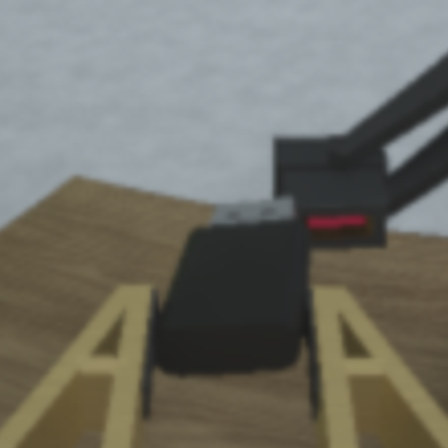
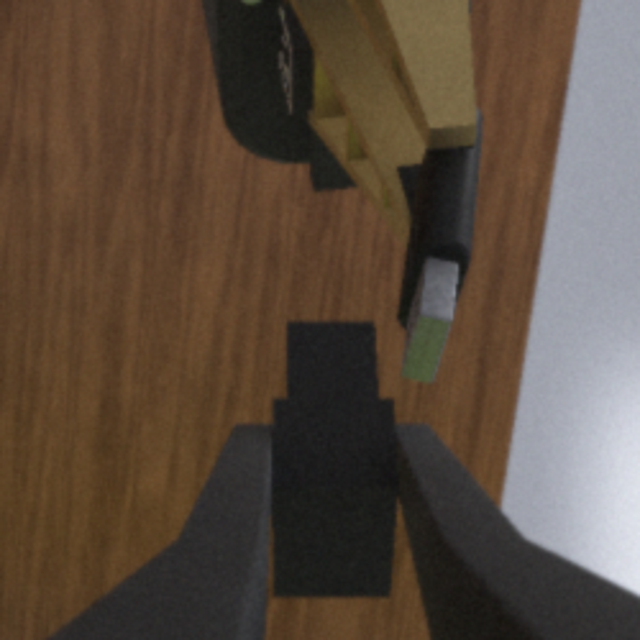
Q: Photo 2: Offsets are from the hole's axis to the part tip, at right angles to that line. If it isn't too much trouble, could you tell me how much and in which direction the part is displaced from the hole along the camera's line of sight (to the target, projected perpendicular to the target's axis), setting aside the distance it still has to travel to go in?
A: 15.2 mm away from the camera
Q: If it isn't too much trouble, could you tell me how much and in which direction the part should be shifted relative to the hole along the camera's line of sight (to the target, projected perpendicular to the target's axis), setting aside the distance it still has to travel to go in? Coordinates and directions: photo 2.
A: 15.2 mm toward the camera
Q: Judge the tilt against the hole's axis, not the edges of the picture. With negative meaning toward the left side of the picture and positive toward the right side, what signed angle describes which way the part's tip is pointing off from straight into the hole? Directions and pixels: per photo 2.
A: -8°
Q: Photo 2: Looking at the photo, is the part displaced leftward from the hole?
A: No
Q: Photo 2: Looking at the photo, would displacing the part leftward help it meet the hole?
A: Yes
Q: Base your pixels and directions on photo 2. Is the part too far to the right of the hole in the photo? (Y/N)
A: Y
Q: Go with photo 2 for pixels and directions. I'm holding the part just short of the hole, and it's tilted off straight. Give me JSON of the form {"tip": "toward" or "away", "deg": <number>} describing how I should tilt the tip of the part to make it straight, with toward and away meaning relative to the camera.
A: {"tip": "away", "deg": 6}
